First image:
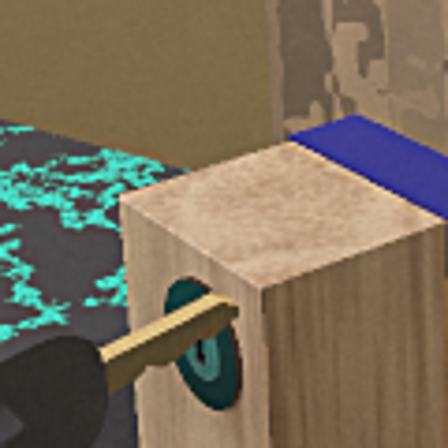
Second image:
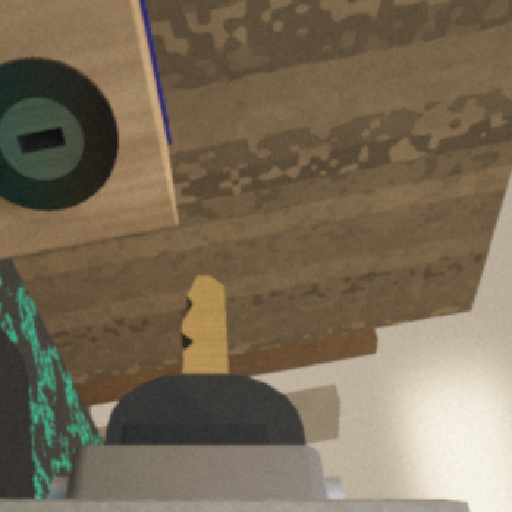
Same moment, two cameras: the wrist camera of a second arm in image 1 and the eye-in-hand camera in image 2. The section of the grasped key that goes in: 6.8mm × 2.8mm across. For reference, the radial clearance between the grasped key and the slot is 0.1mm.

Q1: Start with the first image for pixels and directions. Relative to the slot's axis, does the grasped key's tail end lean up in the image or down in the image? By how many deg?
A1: 6.3° down

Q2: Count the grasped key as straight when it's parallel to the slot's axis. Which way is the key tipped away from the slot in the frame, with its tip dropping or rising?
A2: rising

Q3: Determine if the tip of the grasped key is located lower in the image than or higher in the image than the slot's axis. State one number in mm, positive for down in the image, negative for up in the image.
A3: -3.9

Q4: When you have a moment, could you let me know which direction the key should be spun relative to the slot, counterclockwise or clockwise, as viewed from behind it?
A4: Counterclockwise

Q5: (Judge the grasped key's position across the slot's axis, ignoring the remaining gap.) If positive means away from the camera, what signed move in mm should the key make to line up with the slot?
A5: +32.3 mm

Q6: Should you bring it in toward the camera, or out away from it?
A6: Out away from it

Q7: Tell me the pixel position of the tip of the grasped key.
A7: [233, 306]

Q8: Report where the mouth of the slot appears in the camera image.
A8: [199, 344]

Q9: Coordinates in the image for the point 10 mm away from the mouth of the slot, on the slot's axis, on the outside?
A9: [148, 364]

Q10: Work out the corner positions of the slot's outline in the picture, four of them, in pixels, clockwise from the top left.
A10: [193, 323], [202, 329], [205, 366], [196, 359]

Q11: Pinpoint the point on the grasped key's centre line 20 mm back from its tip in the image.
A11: [124, 362]

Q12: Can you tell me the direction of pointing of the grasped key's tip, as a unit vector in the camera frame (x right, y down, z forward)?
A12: [0.73, -0.32, 0.60]

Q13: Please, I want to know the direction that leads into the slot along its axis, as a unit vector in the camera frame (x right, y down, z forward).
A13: [0.77, -0.21, 0.60]

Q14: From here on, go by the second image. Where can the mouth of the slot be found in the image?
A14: [41, 140]

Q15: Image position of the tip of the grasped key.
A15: [203, 282]

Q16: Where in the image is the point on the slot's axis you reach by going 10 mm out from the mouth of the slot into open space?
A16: [36, 167]

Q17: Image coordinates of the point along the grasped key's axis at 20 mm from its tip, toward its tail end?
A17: [204, 363]

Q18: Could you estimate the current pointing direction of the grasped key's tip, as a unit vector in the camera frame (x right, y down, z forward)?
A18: [0.00, -0.69, 0.72]

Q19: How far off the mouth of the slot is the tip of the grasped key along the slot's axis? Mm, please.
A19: 7.8 mm

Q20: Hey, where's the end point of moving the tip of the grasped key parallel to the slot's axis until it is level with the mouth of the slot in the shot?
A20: [199, 258]

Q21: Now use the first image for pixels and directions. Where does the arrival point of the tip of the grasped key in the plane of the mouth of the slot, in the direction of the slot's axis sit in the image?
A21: [275, 291]

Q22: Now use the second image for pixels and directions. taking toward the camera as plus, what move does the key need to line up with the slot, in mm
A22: +20.9 mm

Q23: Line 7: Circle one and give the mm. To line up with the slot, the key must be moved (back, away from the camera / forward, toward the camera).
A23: Forward, toward the camera, 20.9 mm

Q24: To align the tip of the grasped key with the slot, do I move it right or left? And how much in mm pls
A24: 24.9 mm left

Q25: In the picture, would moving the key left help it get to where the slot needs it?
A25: Yes
